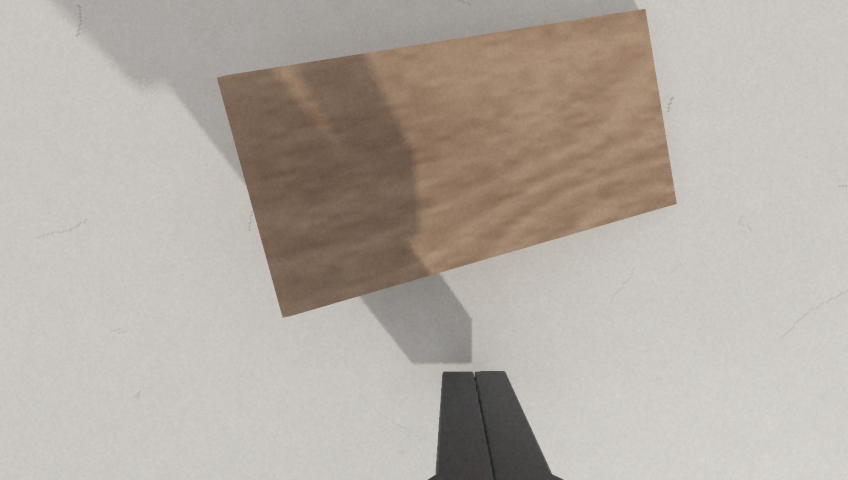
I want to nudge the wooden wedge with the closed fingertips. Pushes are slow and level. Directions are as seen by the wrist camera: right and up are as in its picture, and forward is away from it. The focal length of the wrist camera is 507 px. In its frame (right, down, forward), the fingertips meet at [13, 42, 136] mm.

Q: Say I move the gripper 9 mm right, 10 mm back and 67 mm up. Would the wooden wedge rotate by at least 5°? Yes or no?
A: Yes
